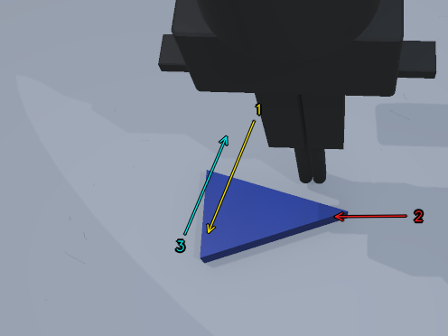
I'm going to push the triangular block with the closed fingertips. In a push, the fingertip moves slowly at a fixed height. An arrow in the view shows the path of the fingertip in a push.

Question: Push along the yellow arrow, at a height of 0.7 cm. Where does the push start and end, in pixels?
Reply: From [254, 121] to [208, 232]

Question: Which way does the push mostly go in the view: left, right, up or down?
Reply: down

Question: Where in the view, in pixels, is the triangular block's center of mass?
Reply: [252, 215]

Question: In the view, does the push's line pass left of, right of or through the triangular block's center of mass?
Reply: Left of it

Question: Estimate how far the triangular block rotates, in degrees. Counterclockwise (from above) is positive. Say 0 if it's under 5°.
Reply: 52
